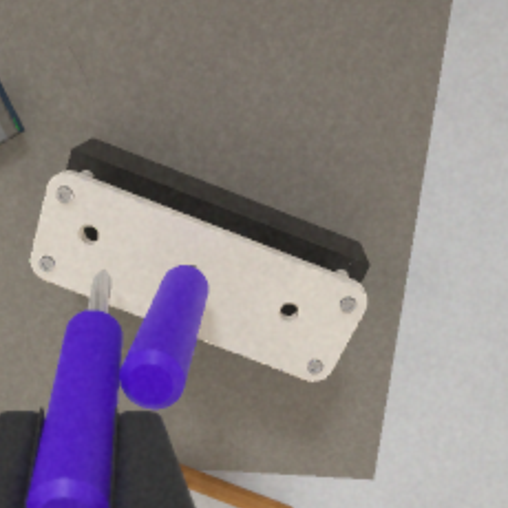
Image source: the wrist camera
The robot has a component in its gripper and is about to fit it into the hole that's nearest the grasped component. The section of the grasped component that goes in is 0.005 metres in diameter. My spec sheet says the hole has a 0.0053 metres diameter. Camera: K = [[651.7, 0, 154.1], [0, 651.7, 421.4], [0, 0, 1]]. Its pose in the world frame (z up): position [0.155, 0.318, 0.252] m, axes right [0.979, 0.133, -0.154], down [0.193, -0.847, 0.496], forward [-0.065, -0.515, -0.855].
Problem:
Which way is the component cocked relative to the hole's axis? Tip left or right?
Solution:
Left
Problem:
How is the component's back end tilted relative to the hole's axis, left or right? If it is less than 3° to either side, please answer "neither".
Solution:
Right
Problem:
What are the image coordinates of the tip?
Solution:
[104, 269]
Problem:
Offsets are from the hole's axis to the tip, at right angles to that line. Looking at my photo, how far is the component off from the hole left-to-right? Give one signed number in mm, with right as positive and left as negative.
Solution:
+7 mm
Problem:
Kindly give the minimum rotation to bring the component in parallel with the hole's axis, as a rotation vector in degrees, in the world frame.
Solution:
[-5, -10, 0]
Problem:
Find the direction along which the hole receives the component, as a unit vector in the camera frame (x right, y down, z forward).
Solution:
[0.15, -0.50, 0.85]
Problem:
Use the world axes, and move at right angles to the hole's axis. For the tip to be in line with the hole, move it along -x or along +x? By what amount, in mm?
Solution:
-x, 7 mm
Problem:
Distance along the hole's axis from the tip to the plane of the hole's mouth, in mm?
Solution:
11 mm
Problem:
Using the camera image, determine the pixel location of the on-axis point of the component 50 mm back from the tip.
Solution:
[89, 367]
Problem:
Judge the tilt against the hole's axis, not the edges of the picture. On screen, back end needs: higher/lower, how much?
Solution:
Higher, 7°
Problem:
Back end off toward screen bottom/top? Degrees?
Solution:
Toward screen bottom, 7°
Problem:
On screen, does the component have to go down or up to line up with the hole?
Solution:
Up
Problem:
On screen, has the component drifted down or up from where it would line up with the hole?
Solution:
Down
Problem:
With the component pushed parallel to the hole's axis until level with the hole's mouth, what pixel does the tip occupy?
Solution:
[112, 257]
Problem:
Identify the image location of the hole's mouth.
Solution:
[88, 236]
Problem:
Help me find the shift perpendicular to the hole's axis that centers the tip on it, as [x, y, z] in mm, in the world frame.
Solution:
[-7.5, 4.9, 0.0]
